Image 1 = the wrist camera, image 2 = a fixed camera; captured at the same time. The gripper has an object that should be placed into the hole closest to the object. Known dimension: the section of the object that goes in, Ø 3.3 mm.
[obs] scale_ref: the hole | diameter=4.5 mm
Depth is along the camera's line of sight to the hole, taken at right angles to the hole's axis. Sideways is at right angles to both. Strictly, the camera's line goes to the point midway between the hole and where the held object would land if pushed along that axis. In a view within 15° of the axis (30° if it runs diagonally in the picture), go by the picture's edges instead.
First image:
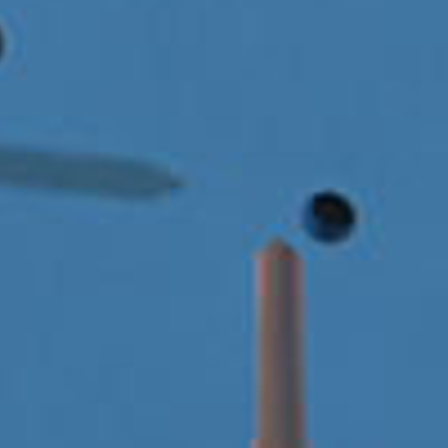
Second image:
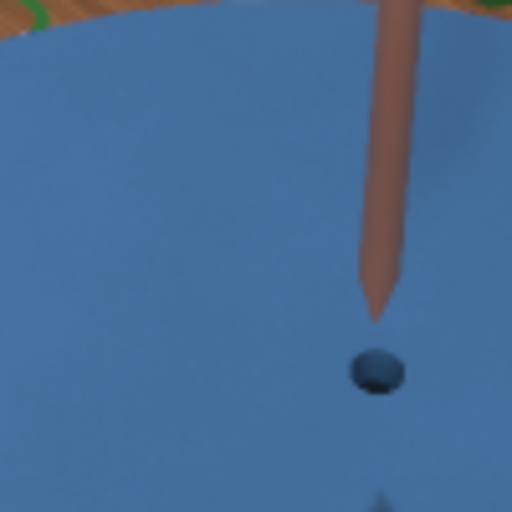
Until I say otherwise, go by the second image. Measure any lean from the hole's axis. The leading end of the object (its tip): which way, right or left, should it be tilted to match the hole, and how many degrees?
Left, 3°
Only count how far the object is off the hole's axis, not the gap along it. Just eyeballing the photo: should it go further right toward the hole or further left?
It should go further right.
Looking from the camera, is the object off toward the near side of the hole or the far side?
Near side
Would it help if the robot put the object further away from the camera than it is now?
Yes
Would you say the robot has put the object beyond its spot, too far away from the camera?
No
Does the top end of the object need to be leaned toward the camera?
Yes
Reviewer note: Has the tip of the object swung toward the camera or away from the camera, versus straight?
The tip has swung 11° toward the camera.
